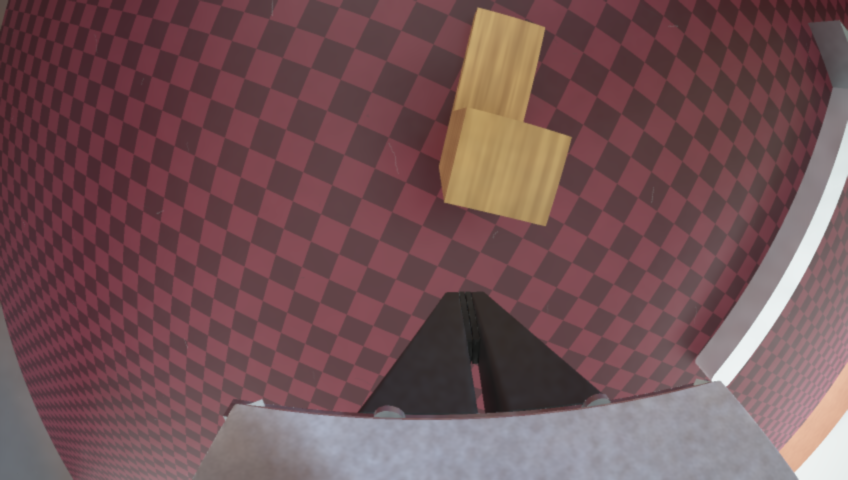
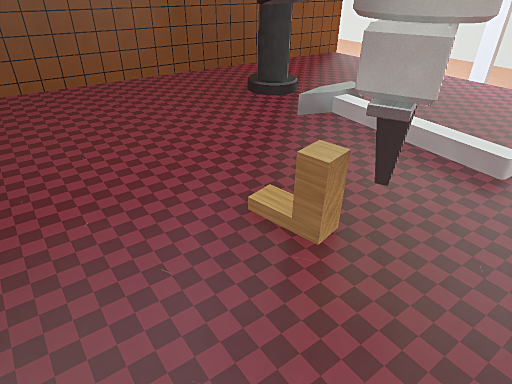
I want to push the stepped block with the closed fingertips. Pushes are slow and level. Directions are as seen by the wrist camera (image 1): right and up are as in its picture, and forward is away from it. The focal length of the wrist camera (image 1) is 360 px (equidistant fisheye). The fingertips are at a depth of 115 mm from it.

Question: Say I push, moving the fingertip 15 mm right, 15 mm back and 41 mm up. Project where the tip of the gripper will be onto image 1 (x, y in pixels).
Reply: (522, 169)

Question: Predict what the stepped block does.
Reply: It slides, and turns counterclockwise by about 15° (seen from above).
